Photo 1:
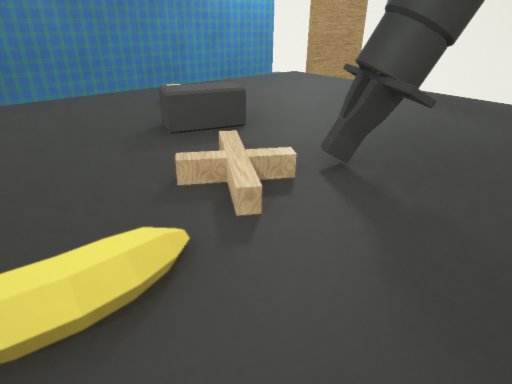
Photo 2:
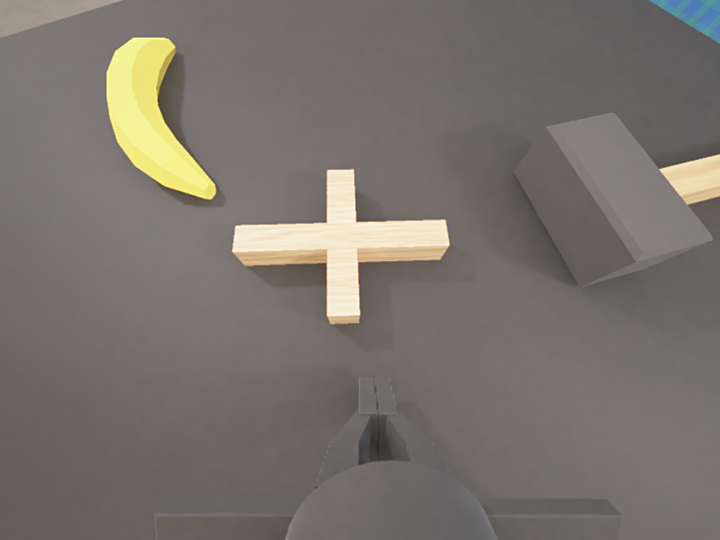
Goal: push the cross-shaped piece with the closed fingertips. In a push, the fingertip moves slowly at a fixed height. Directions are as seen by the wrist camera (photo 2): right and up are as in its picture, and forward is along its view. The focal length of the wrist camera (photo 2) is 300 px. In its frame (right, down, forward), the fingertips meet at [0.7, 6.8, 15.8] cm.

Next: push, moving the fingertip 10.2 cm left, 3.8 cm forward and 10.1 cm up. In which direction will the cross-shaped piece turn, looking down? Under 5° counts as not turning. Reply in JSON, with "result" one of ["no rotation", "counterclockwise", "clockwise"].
{"result": "clockwise"}

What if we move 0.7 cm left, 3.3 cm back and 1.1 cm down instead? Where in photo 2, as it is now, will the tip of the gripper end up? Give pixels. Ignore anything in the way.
[359, 460]

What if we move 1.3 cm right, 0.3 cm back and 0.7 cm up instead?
[399, 388]

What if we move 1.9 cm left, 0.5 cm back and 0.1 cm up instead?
[336, 401]
